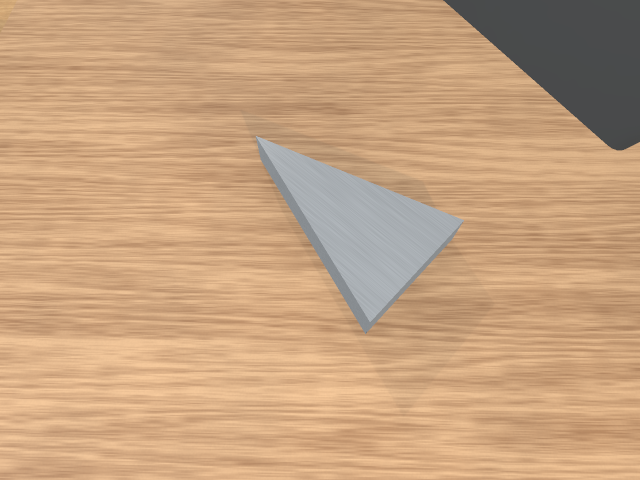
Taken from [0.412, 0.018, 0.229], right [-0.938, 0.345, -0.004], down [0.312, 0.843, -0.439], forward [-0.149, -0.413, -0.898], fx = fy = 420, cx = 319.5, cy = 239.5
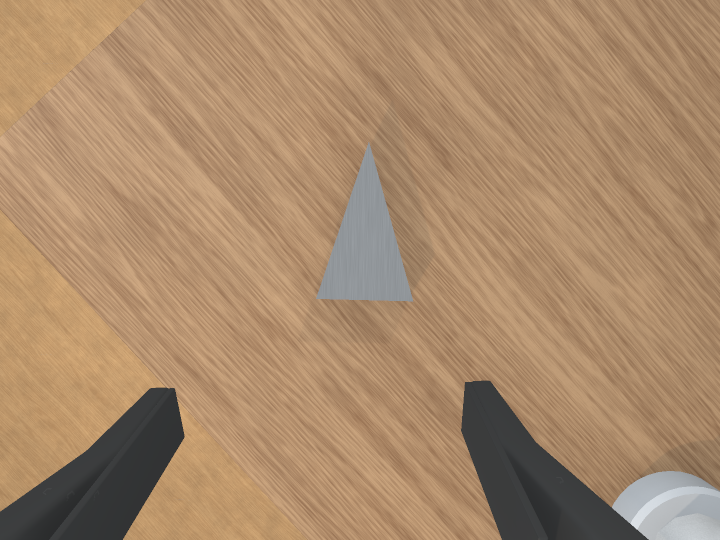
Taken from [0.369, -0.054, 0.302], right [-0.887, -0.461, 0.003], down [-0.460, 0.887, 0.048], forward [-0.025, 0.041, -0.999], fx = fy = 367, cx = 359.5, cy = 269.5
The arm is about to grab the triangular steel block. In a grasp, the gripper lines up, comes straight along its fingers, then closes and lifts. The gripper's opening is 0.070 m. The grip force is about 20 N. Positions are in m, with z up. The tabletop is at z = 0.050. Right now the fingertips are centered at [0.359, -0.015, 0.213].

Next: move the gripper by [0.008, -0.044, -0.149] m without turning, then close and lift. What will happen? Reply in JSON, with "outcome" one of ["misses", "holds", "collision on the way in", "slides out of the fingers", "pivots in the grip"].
{"outcome": "holds"}

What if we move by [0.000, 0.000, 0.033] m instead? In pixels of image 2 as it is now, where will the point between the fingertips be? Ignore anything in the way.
[300, 498]

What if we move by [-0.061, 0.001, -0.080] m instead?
[452, 396]

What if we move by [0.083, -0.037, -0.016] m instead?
[126, 140]

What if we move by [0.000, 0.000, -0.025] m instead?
[329, 375]

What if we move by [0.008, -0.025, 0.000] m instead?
[339, 306]

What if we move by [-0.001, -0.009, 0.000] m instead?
[342, 382]

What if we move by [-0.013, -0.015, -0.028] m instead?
[386, 348]
